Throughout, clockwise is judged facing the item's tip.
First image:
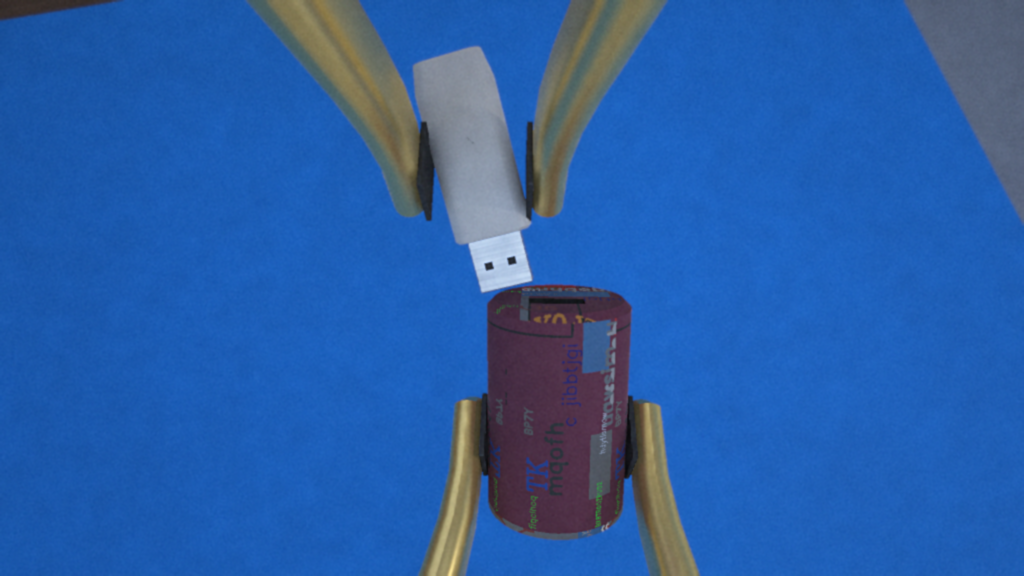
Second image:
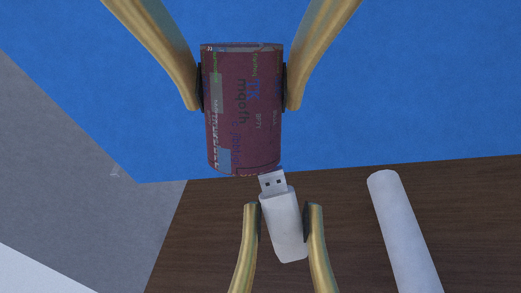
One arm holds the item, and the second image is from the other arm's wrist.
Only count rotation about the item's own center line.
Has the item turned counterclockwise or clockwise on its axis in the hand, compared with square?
Counterclockwise
